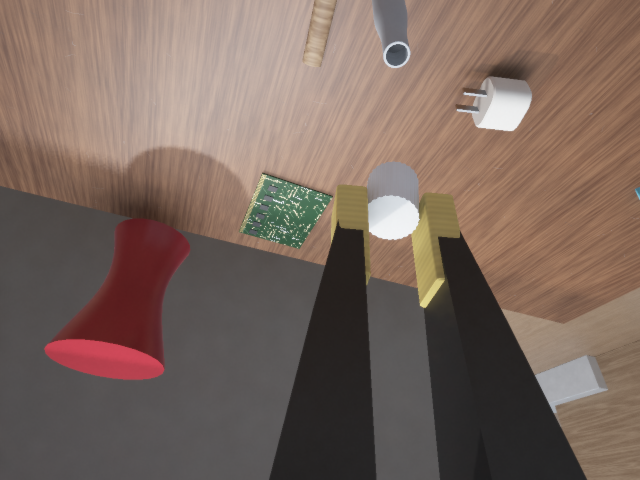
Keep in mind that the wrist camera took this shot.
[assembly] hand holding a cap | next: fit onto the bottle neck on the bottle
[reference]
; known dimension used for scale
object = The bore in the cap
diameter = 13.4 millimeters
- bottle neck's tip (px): [396, 55]
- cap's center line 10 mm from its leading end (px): [391, 200]

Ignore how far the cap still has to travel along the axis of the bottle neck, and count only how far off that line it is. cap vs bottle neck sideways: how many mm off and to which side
8.3 mm, left

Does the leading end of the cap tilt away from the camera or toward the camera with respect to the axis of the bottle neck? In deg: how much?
12 degrees away
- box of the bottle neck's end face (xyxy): [383, 41, 410, 68]
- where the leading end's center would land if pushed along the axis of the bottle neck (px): [379, 63]

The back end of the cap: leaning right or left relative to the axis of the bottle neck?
left
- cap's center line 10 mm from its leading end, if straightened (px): [395, 204]
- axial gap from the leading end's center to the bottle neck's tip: 81.4 mm
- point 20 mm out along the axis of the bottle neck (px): [400, 77]
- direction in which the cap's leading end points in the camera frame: [0.16, -0.67, 0.72]
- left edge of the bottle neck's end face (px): [383, 58]

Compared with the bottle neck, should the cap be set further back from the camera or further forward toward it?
Further forward

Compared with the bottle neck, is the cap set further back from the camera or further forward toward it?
Further back
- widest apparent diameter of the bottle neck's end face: 29 px
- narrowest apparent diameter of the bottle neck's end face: 25 px
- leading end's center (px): [392, 183]
